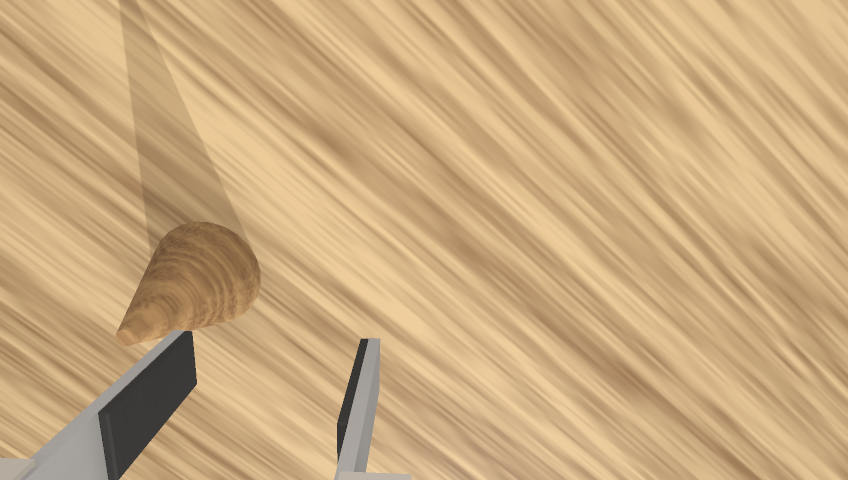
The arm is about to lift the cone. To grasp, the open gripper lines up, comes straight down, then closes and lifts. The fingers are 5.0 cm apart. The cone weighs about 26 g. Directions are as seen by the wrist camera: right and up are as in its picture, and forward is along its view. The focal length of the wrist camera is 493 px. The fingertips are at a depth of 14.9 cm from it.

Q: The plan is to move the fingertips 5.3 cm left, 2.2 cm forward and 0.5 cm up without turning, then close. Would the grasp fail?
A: No

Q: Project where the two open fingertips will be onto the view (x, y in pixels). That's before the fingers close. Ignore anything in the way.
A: (73, 328) and (216, 334)

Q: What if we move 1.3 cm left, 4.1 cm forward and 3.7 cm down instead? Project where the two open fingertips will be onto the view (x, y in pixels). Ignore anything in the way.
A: (210, 427) and (339, 432)

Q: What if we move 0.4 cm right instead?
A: (207, 357) and (372, 364)

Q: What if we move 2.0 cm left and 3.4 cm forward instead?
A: (183, 336) and (317, 341)

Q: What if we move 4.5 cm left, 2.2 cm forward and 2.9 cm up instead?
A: (97, 259) and (241, 265)
